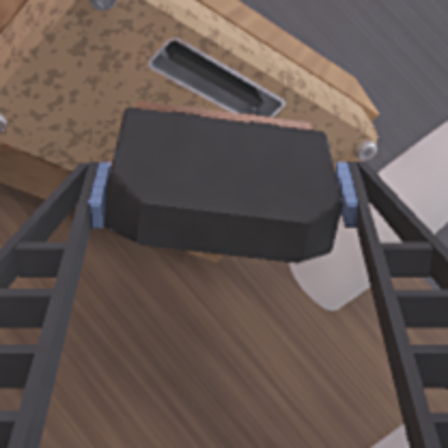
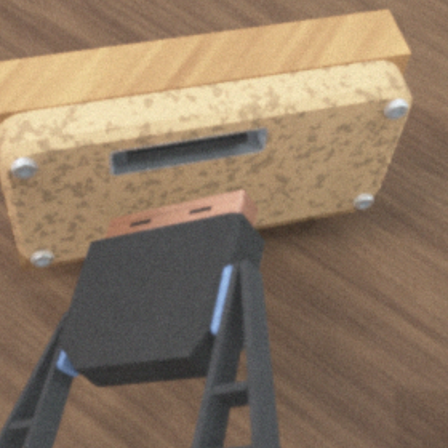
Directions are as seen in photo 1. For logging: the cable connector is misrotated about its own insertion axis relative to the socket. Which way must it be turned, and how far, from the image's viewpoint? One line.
clockwise 34 degrees
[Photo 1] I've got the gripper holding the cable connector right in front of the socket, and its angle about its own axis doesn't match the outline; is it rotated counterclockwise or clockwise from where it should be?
It's rotated 34° counterclockwise from where it should be.
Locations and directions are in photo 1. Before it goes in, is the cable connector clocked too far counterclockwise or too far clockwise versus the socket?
counterclockwise
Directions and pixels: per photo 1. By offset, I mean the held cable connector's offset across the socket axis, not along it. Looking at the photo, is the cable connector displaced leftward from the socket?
Yes
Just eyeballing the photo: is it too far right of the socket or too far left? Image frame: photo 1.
It's too far left.
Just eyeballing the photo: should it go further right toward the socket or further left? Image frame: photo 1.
It should go further right.
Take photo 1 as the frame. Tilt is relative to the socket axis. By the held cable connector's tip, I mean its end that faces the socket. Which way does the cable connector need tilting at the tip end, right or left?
Left
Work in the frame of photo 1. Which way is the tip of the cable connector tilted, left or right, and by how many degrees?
Right, 10 degrees
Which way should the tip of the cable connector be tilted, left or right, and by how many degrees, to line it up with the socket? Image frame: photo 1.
Left, 10 degrees
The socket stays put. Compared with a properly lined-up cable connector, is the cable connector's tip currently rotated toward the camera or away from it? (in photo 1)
The tip is rotated 23° away from the camera.
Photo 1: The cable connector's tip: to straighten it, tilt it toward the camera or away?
Toward, by 23°.
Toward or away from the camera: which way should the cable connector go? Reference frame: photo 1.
Away from the camera
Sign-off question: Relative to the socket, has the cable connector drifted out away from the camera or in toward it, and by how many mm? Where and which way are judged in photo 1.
In toward the camera, 4.4 mm
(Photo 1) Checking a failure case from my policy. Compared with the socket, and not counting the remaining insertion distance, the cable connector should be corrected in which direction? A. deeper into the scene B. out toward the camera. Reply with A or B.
A
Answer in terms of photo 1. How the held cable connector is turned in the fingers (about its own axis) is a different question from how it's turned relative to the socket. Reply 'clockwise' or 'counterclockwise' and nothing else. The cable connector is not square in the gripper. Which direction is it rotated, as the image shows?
clockwise
